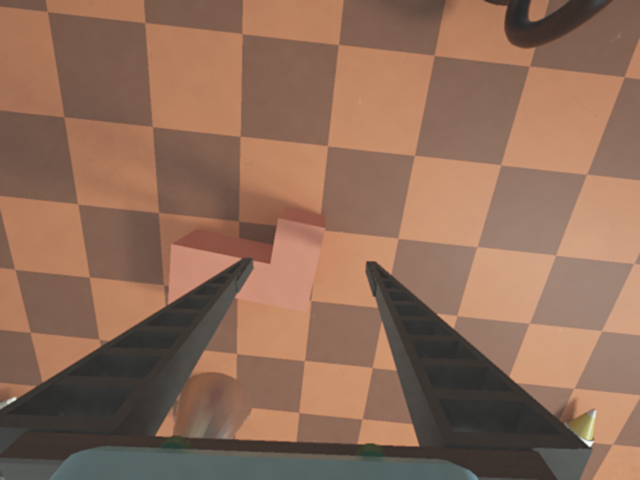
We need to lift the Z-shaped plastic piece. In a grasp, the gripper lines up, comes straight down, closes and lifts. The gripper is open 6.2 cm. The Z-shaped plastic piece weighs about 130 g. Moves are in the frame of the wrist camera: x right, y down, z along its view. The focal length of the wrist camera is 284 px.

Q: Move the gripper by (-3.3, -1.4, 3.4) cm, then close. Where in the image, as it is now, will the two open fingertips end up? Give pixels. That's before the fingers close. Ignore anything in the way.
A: (216, 239) and (308, 241)

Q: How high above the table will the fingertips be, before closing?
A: 1.3 cm

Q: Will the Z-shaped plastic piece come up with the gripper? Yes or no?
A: No

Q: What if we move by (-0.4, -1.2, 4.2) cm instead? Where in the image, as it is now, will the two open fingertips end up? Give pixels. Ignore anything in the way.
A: (261, 240) and (349, 243)

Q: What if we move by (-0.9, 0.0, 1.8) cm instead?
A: (246, 260) and (346, 263)

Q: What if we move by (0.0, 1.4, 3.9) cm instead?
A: (266, 278) and (356, 280)

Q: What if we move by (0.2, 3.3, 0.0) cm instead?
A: (257, 322) and (369, 326)
